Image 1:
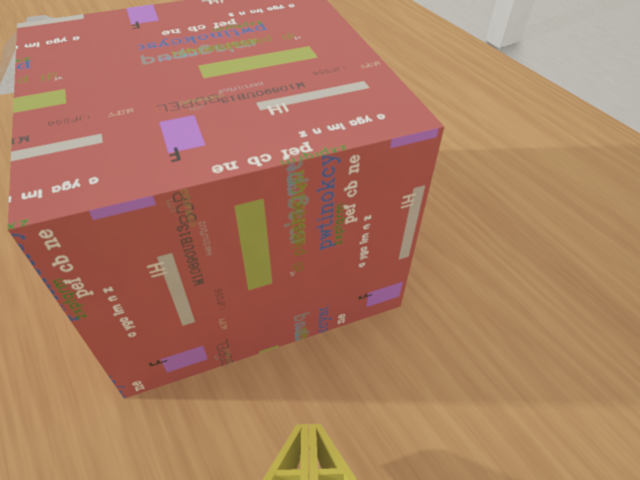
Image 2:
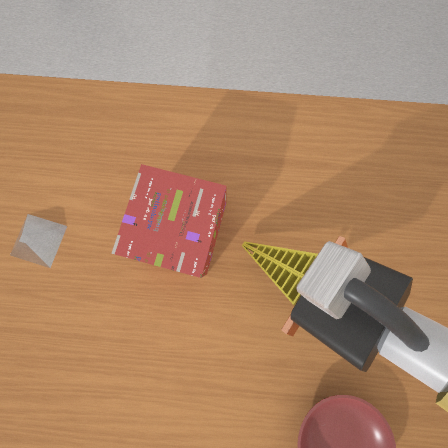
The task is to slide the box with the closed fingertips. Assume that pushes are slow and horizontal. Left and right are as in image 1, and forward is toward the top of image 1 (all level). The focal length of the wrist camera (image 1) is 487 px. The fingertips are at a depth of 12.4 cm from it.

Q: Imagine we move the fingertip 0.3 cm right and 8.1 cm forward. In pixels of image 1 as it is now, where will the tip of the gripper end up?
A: (320, 212)

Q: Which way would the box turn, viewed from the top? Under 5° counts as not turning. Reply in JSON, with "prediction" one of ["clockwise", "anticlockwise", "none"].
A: {"prediction": "anticlockwise"}

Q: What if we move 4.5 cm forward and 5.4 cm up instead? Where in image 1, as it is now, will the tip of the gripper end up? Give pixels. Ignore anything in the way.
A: (309, 157)

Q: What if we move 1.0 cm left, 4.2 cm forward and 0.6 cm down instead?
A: (278, 311)

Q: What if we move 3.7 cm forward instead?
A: (310, 312)

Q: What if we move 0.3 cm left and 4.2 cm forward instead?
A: (301, 300)

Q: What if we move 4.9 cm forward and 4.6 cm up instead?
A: (310, 173)
